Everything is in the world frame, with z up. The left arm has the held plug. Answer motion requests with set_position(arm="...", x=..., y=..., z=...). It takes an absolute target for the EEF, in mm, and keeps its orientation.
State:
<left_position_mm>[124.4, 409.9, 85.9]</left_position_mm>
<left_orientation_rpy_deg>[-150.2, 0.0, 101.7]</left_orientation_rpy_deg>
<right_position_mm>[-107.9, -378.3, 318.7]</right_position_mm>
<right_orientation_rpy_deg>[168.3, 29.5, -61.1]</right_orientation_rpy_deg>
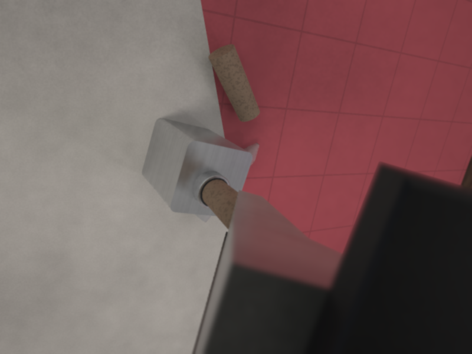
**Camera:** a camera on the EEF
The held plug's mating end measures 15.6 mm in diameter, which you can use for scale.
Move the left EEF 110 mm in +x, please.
set_position(arm="left", x=234.4, y=409.9, z=85.9)
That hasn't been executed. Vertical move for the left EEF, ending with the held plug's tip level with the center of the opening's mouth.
set_position(arm="left", x=124.4, y=409.9, z=85.5)
